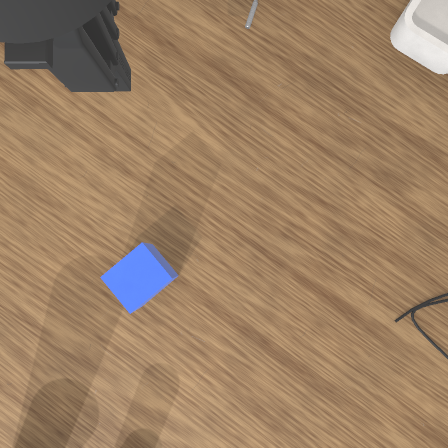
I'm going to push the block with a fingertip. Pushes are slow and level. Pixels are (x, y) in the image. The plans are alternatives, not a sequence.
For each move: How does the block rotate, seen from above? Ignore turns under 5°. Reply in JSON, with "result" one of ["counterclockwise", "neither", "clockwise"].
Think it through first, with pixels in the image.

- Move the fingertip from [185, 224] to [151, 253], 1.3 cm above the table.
Center of mass: [142, 276]
Looking along the push, its line passes 1.5 cm right of the center of mass.
Pushing on the right turns it counterclockwise.
Answer: {"result": "counterclockwise"}

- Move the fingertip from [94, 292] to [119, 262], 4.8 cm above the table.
Center of mass: [142, 276]
Looking along the push, its line passes 2.4 cm left of the center of mass.
Pushing on the left turns it clockwise.
Answer: {"result": "clockwise"}

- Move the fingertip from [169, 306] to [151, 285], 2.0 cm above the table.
Center of mass: [142, 276]
The line of the push goes through the center of mass.
That leaves almost no lever to turn it.
Answer: {"result": "neither"}
